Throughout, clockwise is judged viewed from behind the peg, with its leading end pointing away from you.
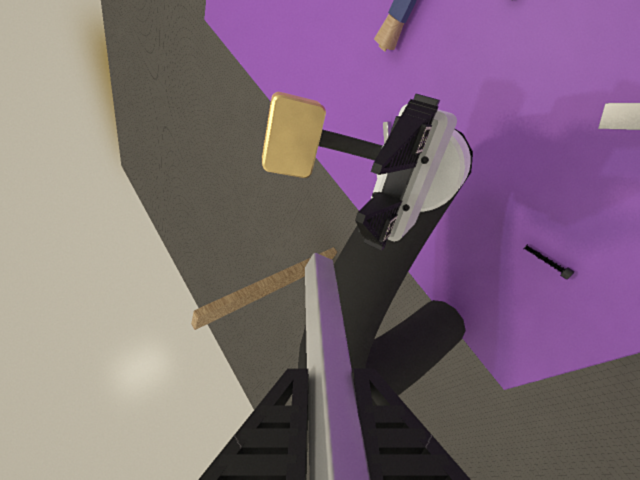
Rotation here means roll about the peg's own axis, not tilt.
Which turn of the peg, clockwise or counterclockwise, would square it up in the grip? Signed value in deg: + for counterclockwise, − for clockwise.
28

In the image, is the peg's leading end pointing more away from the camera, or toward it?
away

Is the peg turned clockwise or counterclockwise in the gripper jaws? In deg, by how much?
28° clockwise
